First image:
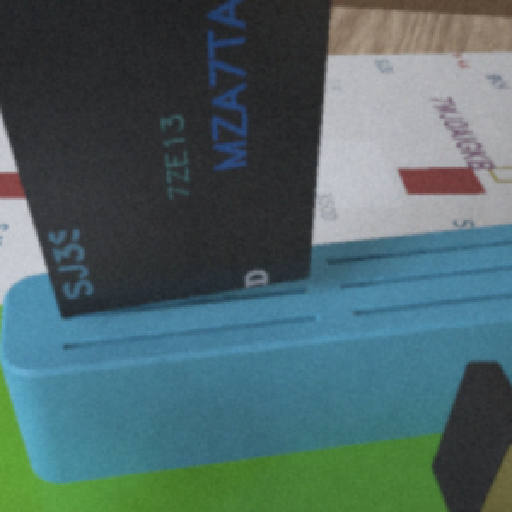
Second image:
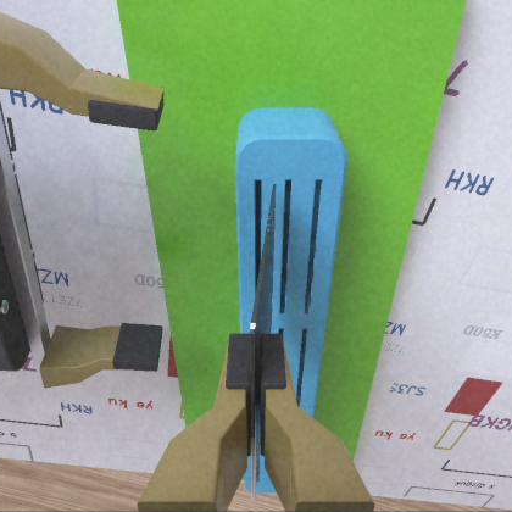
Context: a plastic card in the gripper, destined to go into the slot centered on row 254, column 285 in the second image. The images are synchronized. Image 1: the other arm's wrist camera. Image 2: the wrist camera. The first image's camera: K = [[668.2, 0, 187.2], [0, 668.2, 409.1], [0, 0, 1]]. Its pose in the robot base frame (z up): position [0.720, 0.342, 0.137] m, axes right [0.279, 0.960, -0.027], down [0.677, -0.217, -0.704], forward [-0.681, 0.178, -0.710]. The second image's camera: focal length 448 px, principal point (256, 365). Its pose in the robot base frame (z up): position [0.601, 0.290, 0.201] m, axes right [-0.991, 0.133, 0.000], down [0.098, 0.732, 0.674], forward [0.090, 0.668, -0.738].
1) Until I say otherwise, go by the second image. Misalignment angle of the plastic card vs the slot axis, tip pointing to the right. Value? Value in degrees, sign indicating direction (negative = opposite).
4.2

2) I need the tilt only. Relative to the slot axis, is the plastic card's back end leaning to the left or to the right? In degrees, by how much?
4.2° left

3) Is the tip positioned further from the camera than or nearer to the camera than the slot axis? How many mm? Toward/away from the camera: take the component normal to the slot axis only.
1.2 mm nearer

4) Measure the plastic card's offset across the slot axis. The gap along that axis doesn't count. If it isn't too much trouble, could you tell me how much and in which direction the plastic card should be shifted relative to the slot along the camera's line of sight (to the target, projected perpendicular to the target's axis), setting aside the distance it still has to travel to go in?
1.2 mm away from the camera

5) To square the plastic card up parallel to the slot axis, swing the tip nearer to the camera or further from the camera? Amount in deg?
4.0° nearer

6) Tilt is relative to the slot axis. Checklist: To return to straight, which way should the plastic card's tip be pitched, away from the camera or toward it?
The tip should be pitched 4.0° toward the camera.
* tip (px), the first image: (186, 297)
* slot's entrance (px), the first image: (186, 302)
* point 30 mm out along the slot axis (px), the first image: (182, 176)
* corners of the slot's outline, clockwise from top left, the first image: (65, 313), (302, 287), (304, 292), (65, 319)
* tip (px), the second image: (272, 259)
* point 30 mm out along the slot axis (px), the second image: (289, 299)
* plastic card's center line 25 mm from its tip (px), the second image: (268, 293)
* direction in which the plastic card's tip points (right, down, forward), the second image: [0.08, -0.63, 0.78]
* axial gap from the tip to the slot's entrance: 5.0 mm
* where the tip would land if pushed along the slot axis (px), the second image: (272, 252)
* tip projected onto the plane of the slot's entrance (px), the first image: (186, 316)
